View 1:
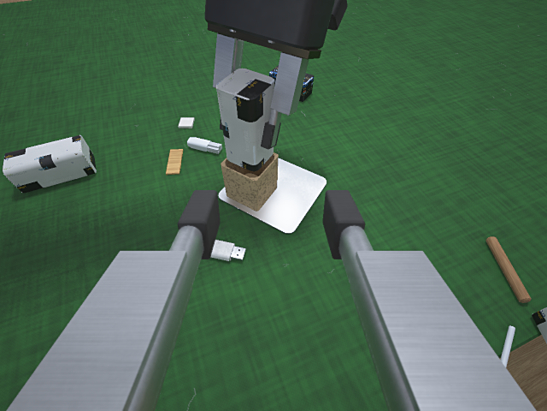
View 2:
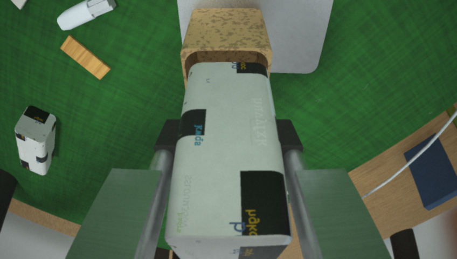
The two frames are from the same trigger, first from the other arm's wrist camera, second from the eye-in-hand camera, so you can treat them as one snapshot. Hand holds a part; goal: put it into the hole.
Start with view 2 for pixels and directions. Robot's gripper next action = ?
It's lined up and straight, so push it straight in.
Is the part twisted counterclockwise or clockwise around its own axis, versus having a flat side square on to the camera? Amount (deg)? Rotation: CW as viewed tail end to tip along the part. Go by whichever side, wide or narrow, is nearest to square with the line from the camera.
0°
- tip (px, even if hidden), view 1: [250, 155]
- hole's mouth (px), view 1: [249, 159]
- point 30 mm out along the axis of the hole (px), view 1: [248, 136]
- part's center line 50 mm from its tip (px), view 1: [247, 112]
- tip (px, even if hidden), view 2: [228, 92]
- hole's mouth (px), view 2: [226, 84]
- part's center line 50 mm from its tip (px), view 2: [228, 181]
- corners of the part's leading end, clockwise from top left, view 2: [189, 62], [267, 62], [260, 116], [195, 116]
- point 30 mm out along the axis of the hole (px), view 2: [226, 128]
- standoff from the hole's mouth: 6 mm
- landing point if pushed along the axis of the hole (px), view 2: [228, 83]
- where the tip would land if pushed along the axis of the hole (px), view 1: [250, 160]
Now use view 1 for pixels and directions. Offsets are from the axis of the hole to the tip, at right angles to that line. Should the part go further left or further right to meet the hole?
left
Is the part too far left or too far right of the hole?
right
